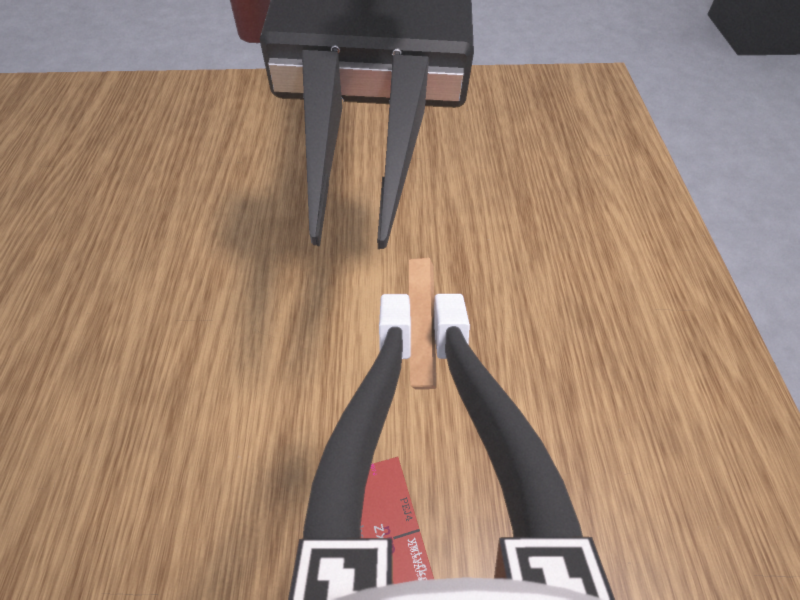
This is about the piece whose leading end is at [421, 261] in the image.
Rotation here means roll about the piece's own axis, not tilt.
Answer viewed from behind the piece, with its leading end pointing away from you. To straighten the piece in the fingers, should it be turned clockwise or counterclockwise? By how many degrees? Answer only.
Clockwise, 13°
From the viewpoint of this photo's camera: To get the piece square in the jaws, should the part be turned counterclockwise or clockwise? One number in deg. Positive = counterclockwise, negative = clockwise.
-13
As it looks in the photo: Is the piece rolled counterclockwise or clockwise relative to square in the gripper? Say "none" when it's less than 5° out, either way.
Counterclockwise
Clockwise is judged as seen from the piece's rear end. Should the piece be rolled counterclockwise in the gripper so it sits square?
No
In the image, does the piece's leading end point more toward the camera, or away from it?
Away
